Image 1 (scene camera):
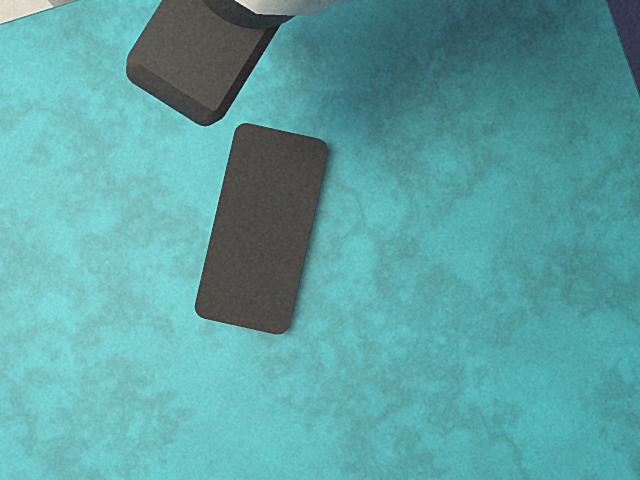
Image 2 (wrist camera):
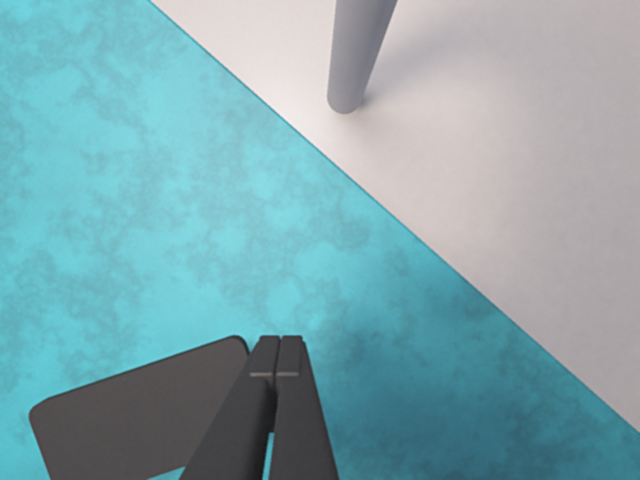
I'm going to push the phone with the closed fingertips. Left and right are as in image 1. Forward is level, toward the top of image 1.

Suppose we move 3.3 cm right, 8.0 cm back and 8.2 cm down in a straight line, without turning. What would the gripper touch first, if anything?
Nothing
